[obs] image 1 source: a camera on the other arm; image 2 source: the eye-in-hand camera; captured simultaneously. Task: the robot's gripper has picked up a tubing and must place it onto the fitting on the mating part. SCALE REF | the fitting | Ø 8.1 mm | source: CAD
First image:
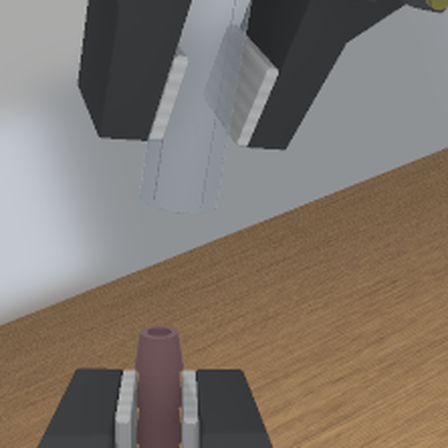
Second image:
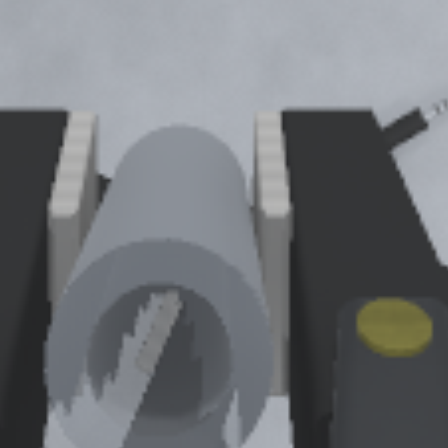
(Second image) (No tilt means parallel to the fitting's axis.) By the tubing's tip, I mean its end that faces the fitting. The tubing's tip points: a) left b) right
a
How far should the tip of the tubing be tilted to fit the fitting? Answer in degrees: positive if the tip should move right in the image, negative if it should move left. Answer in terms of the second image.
+5°
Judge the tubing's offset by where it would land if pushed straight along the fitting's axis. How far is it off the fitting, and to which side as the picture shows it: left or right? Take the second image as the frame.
6.2 mm to the right
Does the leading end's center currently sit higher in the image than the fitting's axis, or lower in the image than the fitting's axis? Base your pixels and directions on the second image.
higher
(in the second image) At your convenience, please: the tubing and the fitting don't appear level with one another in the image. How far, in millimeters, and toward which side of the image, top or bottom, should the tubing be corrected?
Toward the bottom, 6.1 mm
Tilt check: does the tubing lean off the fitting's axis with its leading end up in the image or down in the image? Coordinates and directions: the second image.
up
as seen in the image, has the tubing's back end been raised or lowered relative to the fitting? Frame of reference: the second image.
it's been lowered.
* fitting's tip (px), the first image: (159, 331)
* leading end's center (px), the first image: (177, 202)
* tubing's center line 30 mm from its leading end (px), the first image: (204, 26)
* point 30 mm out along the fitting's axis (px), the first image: (158, 149)
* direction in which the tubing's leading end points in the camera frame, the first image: [-0.14, 0.96, 0.23]
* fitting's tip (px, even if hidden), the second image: (142, 250)
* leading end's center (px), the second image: (179, 195)
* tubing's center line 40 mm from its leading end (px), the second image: (164, 314)
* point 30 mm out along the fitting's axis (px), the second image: (98, 269)
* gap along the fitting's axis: 20.3 mm
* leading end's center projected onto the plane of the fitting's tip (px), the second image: (197, 193)
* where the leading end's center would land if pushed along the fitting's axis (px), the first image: (177, 315)
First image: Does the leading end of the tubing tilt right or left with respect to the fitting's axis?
left
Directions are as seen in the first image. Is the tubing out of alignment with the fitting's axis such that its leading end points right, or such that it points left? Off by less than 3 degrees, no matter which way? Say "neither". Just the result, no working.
left
